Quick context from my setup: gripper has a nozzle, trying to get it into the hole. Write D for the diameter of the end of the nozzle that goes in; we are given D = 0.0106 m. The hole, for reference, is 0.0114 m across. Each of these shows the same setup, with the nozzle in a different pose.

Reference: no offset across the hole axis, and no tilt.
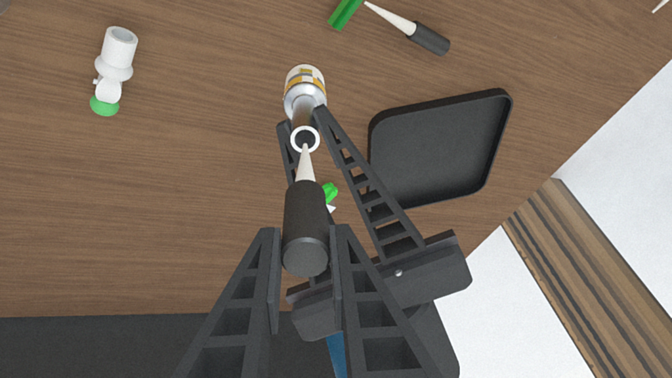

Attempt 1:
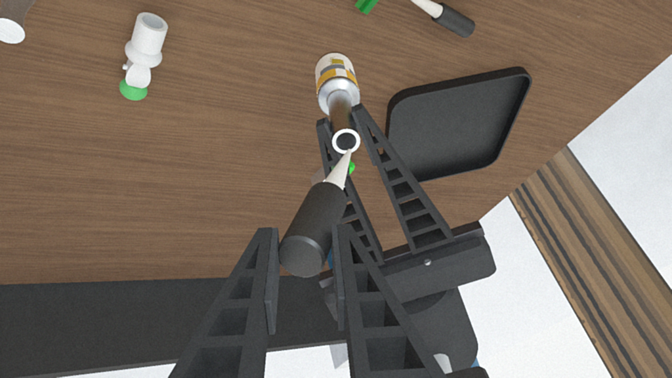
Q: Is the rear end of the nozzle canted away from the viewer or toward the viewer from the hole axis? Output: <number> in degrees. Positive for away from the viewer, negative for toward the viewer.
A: -10
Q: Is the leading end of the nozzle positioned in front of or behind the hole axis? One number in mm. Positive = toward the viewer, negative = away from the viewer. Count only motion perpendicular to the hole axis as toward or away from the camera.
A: 3.7
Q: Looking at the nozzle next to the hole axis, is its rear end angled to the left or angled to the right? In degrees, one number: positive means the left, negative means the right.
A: 13
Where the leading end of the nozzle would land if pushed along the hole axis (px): [346, 135]
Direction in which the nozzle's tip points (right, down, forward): [0.20, -0.45, 0.87]
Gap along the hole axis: 16.7 mm

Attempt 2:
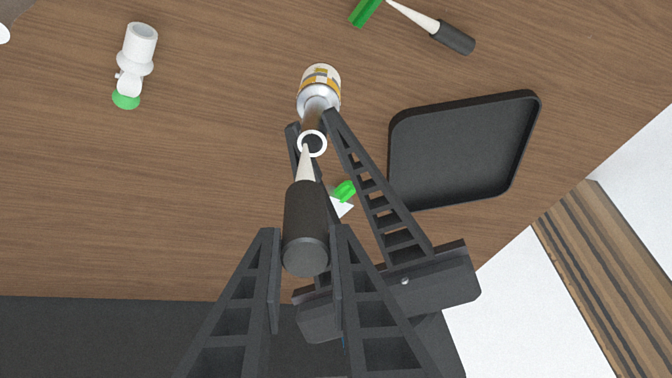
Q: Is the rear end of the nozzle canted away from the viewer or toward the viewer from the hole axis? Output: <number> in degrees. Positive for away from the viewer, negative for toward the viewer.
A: -2
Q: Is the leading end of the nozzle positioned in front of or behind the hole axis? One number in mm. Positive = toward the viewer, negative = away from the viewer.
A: 0.0
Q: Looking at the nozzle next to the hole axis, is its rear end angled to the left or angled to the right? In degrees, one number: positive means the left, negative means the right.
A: -4
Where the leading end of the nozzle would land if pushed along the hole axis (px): [305, 142]
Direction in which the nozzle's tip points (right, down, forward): [-0.06, -0.48, 0.87]
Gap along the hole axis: 3.3 mm

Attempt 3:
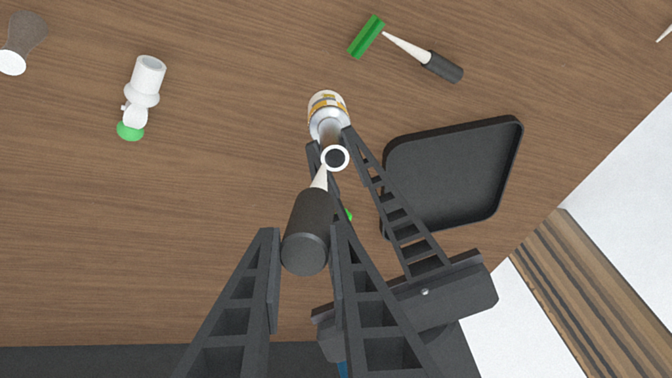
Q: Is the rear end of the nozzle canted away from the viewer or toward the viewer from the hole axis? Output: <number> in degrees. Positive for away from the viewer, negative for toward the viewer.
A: -4
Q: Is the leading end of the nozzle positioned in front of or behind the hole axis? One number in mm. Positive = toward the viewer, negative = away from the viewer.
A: 0.9
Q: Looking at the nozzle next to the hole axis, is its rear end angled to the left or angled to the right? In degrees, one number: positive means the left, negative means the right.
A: 6
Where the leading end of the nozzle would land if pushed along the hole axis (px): [323, 158]
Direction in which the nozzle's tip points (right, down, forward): [0.05, -0.37, 0.93]
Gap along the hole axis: 8.9 mm

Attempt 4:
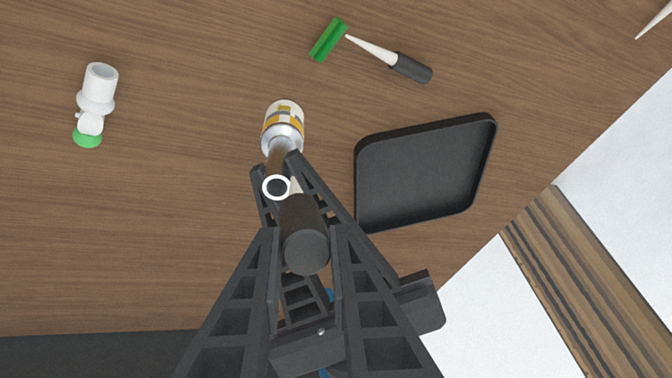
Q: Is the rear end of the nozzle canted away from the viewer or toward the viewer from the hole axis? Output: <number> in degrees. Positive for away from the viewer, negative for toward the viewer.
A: -13
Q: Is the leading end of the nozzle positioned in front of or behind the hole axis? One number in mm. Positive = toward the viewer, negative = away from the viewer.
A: 6.7
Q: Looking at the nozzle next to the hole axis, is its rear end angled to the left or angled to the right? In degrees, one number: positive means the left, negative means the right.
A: -3
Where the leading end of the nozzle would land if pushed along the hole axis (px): [292, 177]
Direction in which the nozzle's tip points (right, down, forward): [-0.14, -0.28, 0.95]
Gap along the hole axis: 0.4 mm
